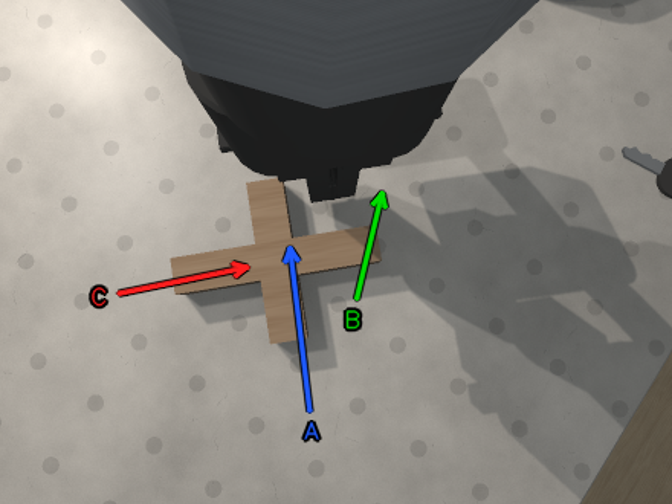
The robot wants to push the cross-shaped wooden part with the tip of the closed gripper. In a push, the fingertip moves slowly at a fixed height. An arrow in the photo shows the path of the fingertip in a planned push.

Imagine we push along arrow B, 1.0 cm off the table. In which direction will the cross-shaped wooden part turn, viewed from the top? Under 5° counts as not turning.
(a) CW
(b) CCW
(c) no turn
b
